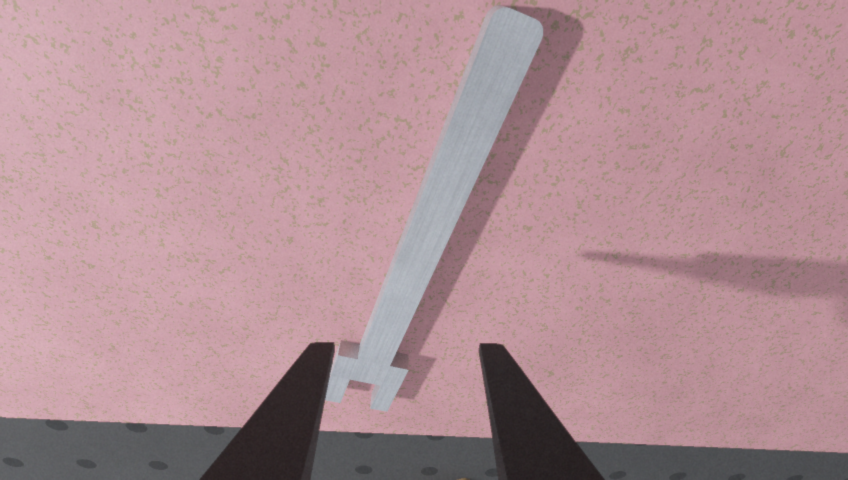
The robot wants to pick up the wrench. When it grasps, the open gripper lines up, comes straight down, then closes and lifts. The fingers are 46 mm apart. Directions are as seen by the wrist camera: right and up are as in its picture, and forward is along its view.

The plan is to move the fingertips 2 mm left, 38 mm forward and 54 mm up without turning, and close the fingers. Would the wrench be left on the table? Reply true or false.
true

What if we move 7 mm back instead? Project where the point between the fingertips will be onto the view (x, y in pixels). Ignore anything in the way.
[407, 352]

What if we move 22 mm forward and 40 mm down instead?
[409, 435]

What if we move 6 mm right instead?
[424, 345]

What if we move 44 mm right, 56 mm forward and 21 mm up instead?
[507, 267]

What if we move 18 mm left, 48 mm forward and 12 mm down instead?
[371, 343]

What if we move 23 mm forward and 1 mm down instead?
[409, 332]

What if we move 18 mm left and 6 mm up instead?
[351, 327]

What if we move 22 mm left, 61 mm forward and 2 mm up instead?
[367, 306]
